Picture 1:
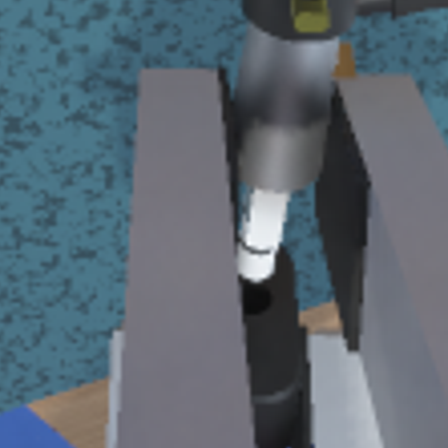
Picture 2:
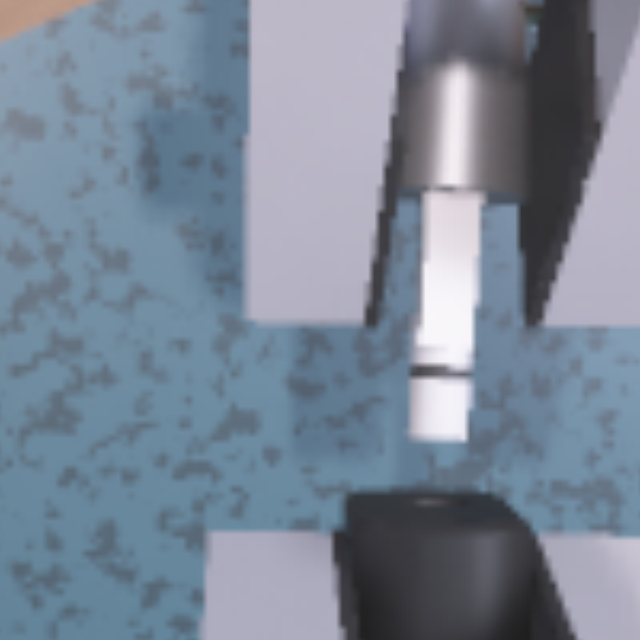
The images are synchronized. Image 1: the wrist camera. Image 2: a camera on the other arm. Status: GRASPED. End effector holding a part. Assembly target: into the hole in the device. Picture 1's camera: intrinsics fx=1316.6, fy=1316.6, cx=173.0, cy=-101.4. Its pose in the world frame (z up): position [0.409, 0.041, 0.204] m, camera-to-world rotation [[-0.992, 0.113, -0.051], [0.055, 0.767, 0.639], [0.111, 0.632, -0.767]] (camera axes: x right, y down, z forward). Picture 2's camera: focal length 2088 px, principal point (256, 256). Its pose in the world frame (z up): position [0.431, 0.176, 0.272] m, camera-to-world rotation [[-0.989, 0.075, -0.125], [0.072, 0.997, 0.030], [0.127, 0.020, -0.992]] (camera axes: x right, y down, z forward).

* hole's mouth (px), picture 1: (251, 297)
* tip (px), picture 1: (254, 266)
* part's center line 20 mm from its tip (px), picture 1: (271, 161)
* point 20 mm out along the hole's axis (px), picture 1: (261, 205)
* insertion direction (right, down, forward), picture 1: [-0.03, 0.79, 0.61]
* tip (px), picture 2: (437, 438)
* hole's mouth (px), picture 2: (437, 501)
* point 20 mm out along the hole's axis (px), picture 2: (440, 267)
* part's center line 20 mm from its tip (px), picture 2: (449, 208)
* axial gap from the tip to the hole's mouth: 5 mm
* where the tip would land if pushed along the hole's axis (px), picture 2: (436, 499)
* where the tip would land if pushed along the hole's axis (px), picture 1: (251, 288)
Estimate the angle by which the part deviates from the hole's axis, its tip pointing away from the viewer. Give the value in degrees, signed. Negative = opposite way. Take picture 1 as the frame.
-5.3
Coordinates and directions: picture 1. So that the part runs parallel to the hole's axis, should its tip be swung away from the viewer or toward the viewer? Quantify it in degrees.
5.3 degrees away
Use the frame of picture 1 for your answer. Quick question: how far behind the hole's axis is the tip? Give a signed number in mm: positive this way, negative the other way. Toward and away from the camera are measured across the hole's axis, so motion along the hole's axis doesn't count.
1
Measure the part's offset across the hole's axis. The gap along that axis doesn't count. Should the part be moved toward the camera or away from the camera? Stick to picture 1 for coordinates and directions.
toward the camera
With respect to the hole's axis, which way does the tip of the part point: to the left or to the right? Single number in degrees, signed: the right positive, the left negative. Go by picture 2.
-2.5
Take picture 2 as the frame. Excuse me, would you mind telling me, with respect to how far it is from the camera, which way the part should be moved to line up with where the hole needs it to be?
Nearer the camera
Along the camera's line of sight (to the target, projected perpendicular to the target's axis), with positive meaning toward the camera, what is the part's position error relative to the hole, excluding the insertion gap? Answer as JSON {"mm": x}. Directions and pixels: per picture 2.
{"mm": -1}
